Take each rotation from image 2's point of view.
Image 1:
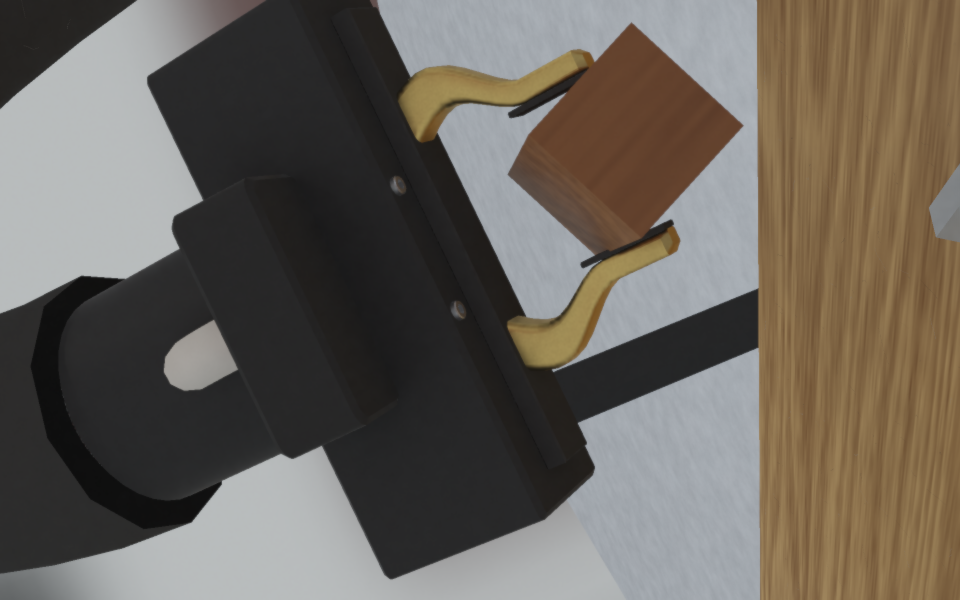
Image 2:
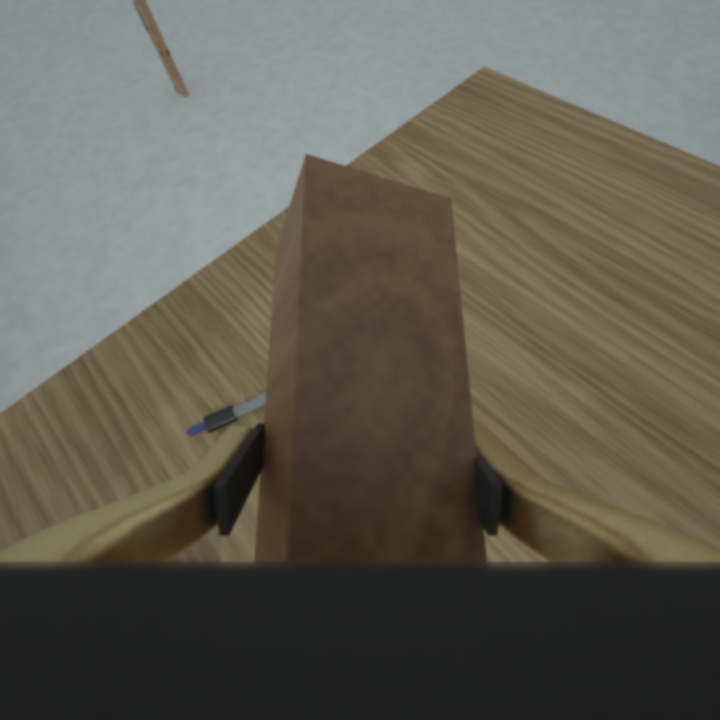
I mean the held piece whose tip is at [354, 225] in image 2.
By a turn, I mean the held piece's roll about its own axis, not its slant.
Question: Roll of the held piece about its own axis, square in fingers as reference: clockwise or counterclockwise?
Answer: clockwise

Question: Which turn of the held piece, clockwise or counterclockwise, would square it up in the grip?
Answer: counterclockwise
